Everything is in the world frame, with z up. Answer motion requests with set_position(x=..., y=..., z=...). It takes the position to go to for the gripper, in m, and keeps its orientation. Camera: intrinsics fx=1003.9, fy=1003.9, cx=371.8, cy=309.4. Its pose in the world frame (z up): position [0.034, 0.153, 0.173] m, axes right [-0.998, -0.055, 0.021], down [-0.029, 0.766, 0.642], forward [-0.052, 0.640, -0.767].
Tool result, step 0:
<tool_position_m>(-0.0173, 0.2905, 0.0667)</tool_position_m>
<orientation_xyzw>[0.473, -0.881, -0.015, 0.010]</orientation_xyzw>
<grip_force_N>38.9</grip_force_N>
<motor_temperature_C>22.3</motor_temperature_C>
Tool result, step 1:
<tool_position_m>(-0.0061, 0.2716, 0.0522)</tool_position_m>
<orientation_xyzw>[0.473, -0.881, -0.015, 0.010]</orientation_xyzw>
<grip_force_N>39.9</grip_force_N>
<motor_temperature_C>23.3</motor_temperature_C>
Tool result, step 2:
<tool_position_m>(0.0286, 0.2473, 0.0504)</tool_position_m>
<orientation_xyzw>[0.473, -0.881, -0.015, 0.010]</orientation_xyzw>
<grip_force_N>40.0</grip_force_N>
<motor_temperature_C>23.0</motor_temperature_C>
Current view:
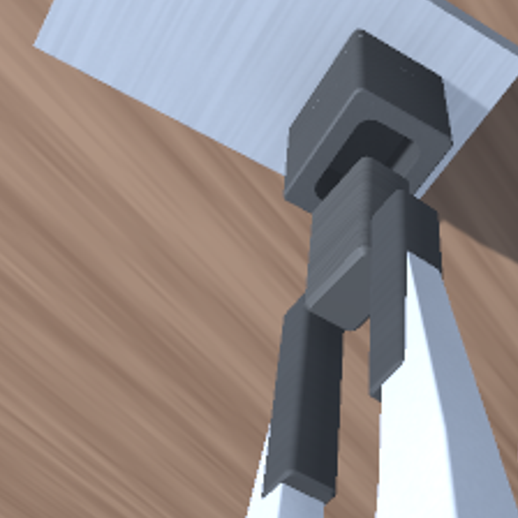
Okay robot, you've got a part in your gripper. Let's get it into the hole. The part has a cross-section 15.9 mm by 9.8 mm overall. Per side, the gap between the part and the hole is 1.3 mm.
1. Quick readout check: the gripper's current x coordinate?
0.0286 m

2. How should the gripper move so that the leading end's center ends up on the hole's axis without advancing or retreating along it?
set_position(x=0.0274, y=0.2480, z=0.0504)

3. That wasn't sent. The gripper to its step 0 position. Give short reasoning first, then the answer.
Now at (0.0286, 0.2473, 0.0504)
Move by (-0.0459, 0.0432, 0.0163)
x: 0.0286 - 0.0459 = -0.0173
y: 0.2473 + 0.0432 = 0.2905
z: 0.0504 + 0.0163 = 0.0667
Final answer: set_position(x=-0.0173, y=0.2905, z=0.0667)
